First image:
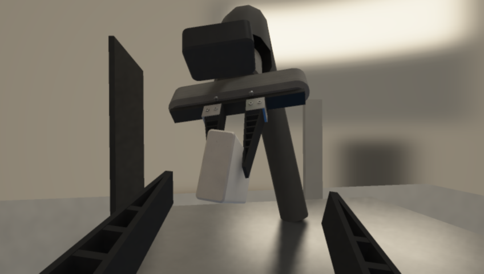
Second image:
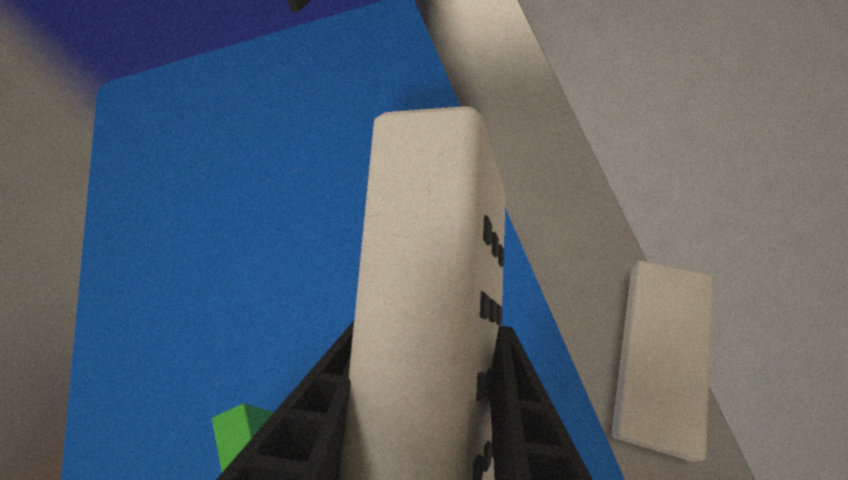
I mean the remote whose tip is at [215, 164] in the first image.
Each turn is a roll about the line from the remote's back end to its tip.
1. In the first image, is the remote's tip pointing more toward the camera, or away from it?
Toward
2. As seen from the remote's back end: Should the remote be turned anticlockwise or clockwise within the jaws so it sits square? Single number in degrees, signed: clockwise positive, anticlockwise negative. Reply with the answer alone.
14
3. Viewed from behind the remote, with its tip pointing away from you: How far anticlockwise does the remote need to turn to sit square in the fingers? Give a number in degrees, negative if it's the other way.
-14
